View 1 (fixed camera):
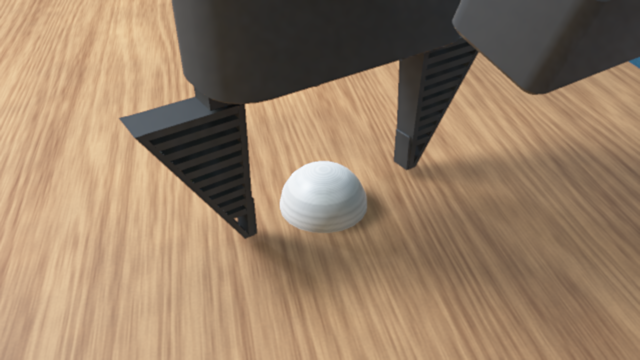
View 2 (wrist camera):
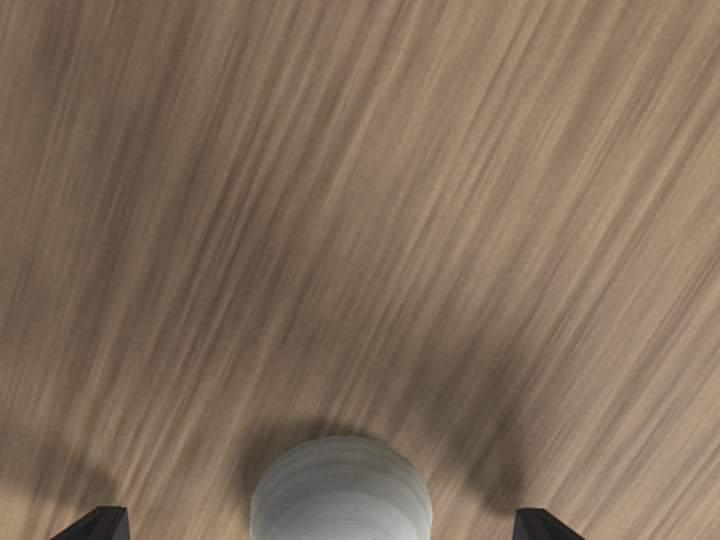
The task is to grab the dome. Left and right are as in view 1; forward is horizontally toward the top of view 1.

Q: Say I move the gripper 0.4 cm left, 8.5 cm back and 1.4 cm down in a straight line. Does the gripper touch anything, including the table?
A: Yes.
